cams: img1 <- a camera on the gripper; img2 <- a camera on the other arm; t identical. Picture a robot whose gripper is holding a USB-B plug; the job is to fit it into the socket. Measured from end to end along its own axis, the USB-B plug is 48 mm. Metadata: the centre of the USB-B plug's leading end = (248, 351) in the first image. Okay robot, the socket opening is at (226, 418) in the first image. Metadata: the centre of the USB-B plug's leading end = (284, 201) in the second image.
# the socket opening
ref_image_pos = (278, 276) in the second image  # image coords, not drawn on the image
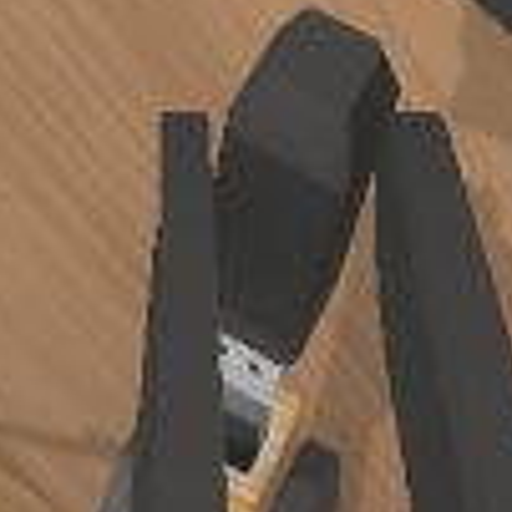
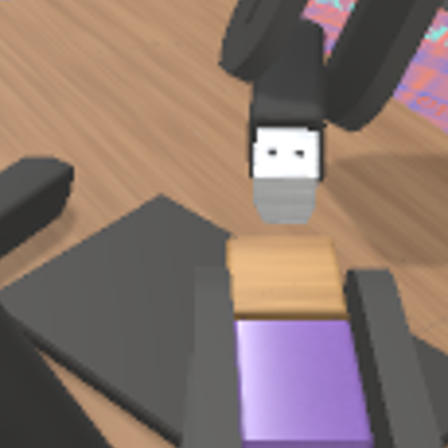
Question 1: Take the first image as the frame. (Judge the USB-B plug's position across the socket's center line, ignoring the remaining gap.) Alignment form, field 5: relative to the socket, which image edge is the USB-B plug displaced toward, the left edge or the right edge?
Right edge
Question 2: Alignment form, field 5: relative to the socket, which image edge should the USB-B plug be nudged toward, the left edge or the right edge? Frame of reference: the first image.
Left edge
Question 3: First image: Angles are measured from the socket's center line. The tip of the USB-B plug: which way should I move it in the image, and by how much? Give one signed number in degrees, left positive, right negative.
-5.4°
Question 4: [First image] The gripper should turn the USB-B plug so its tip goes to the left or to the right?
So the tip goes to the right.
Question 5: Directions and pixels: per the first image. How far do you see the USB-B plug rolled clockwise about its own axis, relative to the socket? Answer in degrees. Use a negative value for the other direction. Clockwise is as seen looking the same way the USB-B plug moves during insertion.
+1.1
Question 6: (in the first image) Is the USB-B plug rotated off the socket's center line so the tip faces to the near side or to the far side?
far side
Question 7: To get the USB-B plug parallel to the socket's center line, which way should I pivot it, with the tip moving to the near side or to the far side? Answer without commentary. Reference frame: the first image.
near side
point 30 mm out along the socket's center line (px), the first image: (233, 260)
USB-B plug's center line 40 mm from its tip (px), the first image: (310, 119)
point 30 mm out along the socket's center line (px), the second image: (262, 140)
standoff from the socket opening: 15.4 mm
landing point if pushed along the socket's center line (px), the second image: (295, 277)
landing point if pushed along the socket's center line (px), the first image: (244, 427)
